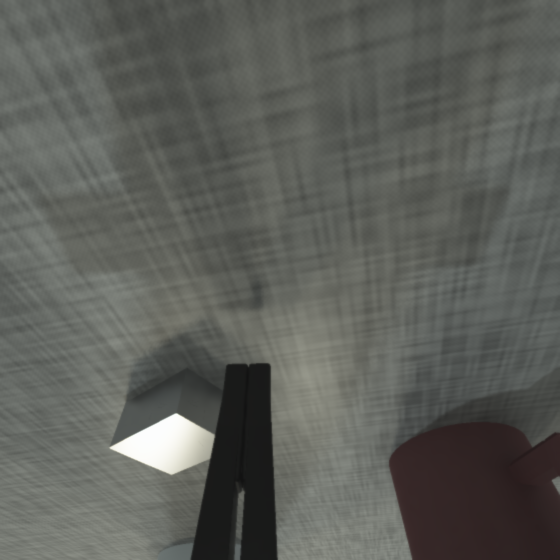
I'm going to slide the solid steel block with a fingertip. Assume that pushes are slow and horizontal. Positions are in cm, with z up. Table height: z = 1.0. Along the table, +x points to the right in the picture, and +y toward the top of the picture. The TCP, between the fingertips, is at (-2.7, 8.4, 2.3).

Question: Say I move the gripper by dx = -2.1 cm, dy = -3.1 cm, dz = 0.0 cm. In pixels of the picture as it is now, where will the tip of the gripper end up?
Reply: (196, 421)

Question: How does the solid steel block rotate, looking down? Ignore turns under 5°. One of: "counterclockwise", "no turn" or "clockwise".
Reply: no turn
